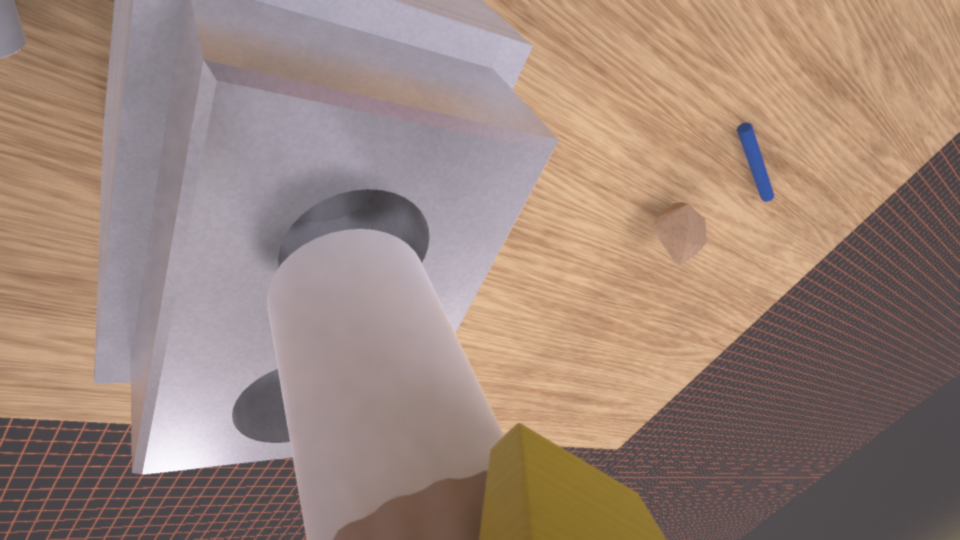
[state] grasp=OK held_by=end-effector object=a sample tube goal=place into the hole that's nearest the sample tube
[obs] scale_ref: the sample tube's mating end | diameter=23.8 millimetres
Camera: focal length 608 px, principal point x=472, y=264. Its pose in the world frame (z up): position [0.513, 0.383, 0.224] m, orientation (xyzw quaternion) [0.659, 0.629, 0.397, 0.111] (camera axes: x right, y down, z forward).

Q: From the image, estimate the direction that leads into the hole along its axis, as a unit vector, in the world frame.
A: [0.00, 0.00, -1.00]
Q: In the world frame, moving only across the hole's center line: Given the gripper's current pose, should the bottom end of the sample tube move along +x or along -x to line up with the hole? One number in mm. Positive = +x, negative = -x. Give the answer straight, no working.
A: -0.3
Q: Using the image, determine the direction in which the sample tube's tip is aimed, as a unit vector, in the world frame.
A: [0.06, 0.04, -1.00]
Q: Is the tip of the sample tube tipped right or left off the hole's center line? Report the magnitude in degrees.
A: right, 1°
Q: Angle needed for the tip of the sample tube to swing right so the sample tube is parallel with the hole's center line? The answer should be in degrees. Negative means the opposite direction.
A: -1
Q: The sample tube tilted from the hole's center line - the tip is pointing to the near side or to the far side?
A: far side
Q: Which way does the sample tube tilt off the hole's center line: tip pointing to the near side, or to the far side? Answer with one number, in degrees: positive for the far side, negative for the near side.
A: +4
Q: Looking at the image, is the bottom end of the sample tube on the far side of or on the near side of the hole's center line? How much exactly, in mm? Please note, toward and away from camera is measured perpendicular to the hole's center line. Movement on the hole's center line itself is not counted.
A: near side, 0.6 mm
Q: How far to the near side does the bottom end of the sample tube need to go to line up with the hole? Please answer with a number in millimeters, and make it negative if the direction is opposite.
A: -0.6
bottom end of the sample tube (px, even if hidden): x=347, y=289
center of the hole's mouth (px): x=357, y=253
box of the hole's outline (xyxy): [278, 189, 429, 308]
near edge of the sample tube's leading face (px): x=326, y=237
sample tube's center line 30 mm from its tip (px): x=400, y=451
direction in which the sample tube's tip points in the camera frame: [-0.35, -0.61, 0.71]
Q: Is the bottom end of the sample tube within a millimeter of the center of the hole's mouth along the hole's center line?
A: no
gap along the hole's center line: 7.5 mm
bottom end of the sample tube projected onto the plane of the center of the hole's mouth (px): x=336, y=257
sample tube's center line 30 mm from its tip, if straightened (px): x=409, y=457
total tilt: 4°
